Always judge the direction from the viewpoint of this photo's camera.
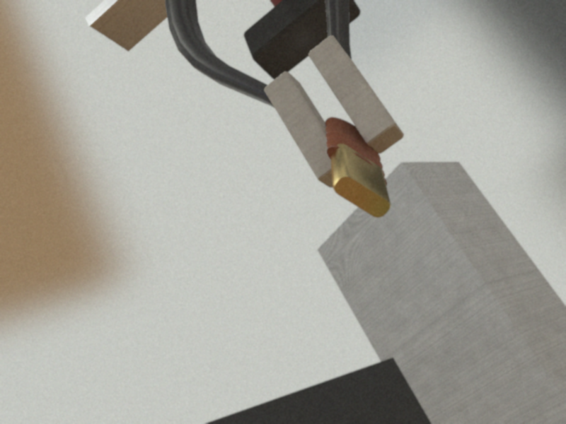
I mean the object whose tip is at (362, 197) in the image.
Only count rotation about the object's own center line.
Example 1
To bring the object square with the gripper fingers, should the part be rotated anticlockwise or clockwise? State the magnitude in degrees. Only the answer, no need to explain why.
Clockwise, 18 degrees
